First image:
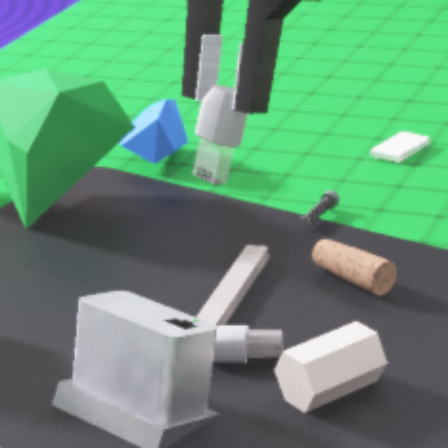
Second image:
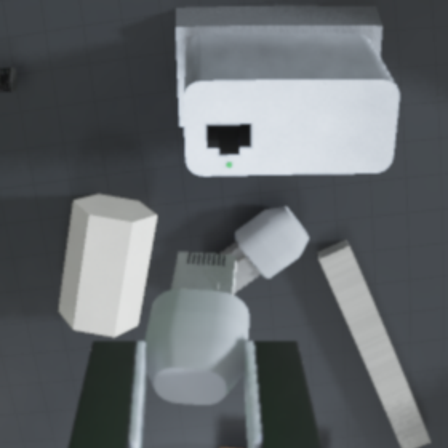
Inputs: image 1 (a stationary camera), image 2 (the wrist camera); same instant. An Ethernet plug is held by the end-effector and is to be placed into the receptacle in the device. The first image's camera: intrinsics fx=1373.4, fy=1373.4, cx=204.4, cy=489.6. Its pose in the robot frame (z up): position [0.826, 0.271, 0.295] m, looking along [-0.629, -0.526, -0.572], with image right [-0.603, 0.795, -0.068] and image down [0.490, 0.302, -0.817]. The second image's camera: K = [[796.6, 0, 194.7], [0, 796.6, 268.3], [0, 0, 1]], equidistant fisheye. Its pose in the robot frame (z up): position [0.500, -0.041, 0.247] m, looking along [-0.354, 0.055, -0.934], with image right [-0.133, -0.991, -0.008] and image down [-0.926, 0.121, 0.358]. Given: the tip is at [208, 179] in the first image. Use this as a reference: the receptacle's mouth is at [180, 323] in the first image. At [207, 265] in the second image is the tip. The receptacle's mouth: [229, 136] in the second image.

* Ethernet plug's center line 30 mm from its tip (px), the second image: [192, 372]
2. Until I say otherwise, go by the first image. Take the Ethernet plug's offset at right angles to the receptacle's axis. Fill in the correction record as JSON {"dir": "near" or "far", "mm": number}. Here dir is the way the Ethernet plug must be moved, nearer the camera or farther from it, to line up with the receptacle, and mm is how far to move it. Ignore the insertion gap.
{"dir": "far", "mm": 5}
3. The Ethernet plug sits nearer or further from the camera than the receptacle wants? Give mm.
Nearer, 5 mm.
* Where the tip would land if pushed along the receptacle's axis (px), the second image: [204, 135]
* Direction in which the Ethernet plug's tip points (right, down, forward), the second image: [0.10, -0.62, 0.78]
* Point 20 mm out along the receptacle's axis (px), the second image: [232, 172]
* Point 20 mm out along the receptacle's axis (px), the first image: [185, 274]
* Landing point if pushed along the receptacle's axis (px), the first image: [191, 328]
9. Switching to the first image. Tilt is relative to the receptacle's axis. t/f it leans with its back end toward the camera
true
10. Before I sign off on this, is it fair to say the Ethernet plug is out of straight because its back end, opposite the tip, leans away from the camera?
No
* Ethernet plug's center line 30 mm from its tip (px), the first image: [226, 99]
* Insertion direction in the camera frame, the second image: [0.00, -0.59, 0.81]
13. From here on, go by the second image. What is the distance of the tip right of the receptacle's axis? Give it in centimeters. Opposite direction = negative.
-0.6
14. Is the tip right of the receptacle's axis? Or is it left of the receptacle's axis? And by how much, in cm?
Left, 0.6 cm
